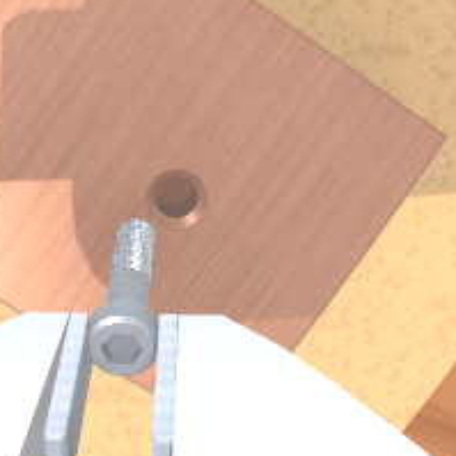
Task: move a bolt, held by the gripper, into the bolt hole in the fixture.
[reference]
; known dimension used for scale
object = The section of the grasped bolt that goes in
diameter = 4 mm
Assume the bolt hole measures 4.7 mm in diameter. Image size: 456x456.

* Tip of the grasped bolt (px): (136, 234)
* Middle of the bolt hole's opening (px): (176, 198)
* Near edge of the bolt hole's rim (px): (173, 177)
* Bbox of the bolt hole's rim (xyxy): [154, 177, 198, 220]
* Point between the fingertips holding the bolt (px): (125, 339)
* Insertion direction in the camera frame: [-0.08, -0.07, 0.99]
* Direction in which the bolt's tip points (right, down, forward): [0.00, -0.23, 0.97]
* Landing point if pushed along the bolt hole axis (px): (136, 233)
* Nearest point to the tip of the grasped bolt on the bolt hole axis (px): (177, 200)

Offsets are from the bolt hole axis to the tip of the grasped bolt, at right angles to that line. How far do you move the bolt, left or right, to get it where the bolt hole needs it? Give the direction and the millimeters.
5 mm right

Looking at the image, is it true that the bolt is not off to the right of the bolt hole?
Yes

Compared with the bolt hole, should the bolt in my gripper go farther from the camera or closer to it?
It should go closer to the camera.

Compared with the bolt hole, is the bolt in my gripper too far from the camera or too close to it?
It's too far from the camera.

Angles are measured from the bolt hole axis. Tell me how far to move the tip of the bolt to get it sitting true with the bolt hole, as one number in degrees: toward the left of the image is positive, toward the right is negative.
6°

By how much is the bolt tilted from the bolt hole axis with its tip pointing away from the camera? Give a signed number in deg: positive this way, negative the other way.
-9

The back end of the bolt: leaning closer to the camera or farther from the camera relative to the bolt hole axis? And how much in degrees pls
Farther, 9°
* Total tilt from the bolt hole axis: 11°
